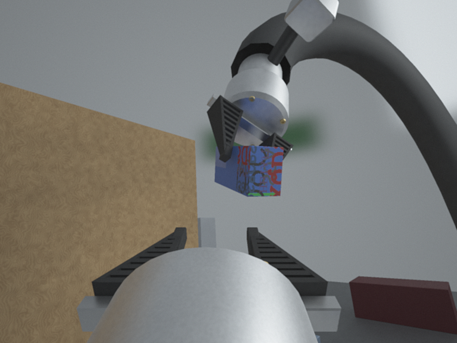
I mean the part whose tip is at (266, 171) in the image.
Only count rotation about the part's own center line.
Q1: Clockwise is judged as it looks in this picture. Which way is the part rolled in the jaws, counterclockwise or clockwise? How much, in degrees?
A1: counterclockwise, 26.3°
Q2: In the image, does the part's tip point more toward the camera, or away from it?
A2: toward
